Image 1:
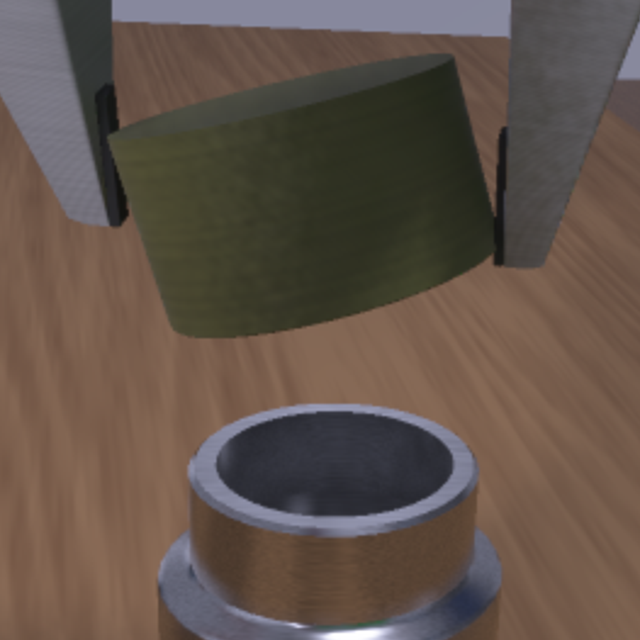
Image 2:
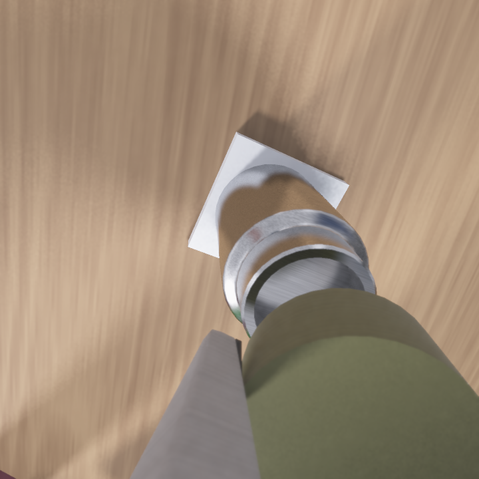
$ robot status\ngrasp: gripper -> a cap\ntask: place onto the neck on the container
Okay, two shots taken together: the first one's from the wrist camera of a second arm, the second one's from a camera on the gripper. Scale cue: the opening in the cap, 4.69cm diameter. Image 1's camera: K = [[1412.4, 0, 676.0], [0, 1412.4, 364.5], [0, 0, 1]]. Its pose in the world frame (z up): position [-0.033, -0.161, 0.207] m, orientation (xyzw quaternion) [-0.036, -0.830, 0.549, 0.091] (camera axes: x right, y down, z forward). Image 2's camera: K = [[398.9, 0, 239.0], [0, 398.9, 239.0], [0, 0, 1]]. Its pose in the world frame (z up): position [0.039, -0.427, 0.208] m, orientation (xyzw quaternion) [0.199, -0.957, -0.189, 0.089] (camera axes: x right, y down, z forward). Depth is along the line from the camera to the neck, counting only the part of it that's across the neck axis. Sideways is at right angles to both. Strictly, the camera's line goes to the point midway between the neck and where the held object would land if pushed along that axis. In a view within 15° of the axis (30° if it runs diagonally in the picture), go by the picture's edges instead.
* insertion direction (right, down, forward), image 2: [-0.09, -0.40, 0.91]
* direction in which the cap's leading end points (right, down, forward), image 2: [0.13, -0.18, 0.97]
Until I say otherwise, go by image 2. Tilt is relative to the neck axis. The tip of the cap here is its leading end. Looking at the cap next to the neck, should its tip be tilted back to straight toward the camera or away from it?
Its tip should be tilted back toward the camera.
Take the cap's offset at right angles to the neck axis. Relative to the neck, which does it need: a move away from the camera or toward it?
toward
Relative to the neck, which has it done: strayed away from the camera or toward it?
away
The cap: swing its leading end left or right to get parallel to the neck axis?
left
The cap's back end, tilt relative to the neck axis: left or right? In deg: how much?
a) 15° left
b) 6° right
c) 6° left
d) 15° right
c
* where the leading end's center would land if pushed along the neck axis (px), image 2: (307, 312)
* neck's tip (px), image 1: (337, 460)
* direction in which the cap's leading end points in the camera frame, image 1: [0.20, 0.93, 0.32]
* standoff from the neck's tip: 32 mm
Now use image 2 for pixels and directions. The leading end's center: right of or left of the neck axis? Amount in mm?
1 mm left
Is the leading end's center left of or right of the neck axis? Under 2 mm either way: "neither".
neither
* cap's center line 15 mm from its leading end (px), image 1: (311, 185)
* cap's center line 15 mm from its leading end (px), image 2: (345, 417)
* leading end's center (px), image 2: (338, 381)
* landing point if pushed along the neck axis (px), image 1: (334, 464)
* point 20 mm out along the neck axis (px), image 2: (328, 347)
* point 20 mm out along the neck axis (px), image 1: (339, 348)
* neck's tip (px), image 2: (310, 308)
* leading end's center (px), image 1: (338, 279)
